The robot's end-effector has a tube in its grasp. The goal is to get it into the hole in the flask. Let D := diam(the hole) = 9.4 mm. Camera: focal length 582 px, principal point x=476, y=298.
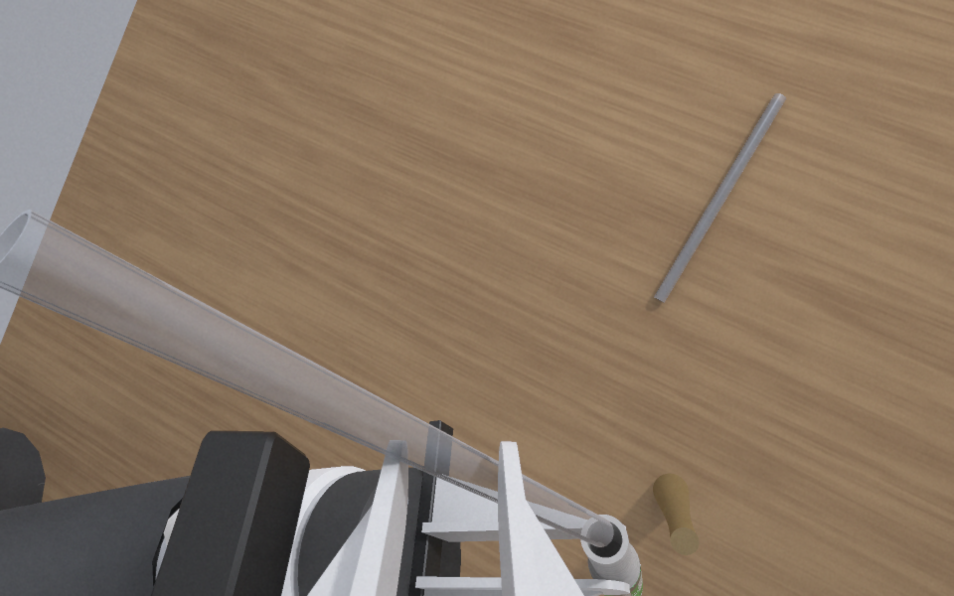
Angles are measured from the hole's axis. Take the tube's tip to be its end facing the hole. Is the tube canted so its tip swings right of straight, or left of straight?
Right
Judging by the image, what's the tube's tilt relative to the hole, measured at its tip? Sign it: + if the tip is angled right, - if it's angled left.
17°
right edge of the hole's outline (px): x=622, y=537
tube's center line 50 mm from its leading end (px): x=494, y=481
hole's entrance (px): x=604, y=538
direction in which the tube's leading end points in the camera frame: [0.53, 0.47, 0.71]
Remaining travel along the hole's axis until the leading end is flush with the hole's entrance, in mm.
Can't tell exactly from nearly end-on: roughly 7 to 25 mm. A look from the side would settle it.
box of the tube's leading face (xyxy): [587, 517, 613, 547]
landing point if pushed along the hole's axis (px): x=605, y=544
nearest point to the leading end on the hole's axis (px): x=599, y=525
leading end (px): x=600, y=532
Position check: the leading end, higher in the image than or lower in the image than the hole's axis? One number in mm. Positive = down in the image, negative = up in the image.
1.5
